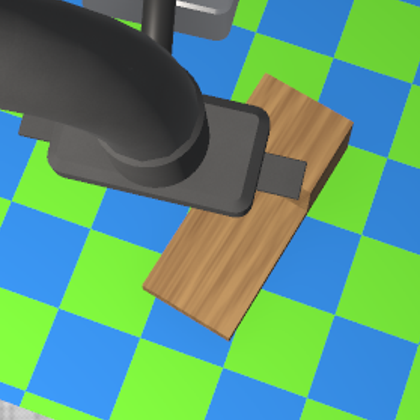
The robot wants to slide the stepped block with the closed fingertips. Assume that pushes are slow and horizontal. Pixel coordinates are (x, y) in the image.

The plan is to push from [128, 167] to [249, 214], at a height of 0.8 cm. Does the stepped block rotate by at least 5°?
Yes.

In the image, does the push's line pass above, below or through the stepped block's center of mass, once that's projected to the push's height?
Below it

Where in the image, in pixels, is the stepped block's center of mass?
[268, 174]

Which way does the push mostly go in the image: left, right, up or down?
right
